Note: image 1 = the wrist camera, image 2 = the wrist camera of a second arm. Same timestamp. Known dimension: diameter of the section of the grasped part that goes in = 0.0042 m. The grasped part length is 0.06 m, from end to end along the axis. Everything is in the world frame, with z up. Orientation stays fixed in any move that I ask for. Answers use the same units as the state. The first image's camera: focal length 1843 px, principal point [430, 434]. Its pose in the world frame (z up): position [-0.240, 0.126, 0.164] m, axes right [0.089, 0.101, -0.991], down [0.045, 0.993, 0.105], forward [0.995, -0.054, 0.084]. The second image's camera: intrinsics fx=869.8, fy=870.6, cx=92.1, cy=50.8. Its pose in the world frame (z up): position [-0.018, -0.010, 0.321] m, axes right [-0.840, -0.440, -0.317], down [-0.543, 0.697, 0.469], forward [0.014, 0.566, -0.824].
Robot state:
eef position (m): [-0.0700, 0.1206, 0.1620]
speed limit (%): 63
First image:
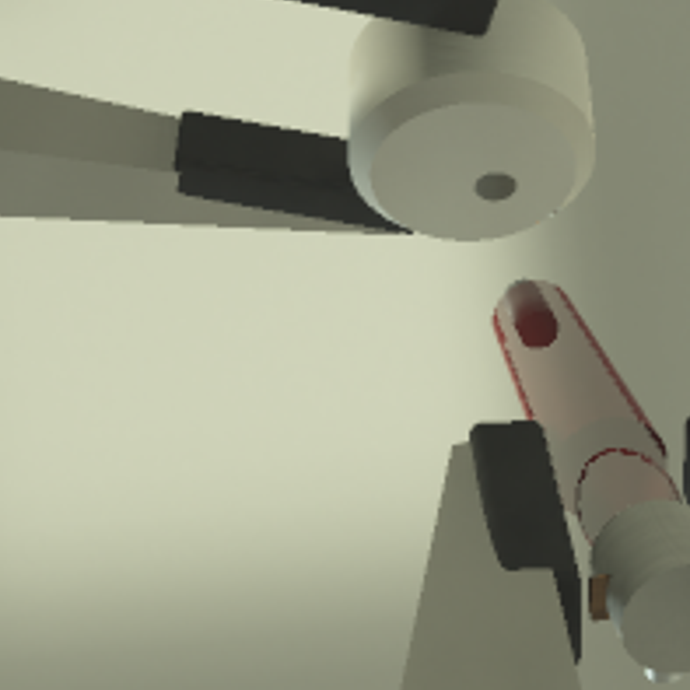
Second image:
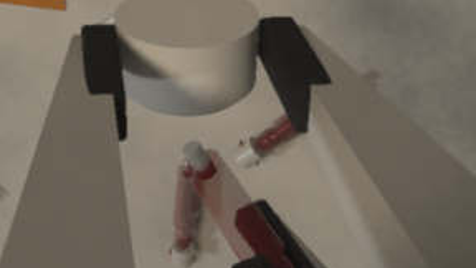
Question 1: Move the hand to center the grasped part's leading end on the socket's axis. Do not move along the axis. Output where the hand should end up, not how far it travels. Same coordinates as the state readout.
[-0.0677, 0.1219, 0.1641]
